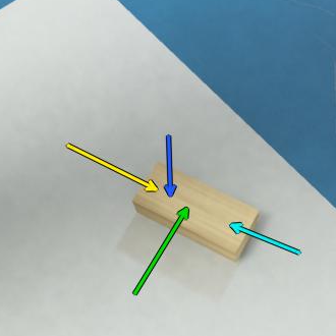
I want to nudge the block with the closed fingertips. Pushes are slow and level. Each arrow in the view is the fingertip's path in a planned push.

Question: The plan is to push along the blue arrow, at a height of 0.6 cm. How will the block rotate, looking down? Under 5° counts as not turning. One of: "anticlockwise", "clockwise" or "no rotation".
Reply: anticlockwise
